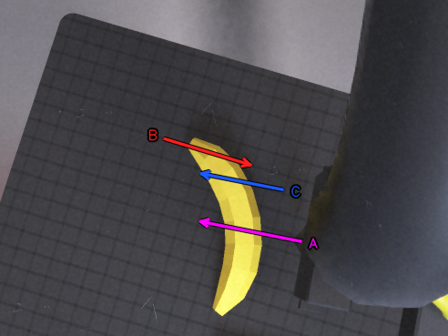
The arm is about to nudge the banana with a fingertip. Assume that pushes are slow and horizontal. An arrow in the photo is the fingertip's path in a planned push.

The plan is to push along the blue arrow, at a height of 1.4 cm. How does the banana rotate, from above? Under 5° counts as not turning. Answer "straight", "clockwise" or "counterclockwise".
counterclockwise

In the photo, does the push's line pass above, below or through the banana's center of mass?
Above it

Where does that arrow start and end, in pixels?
From (282, 189) to (201, 173)
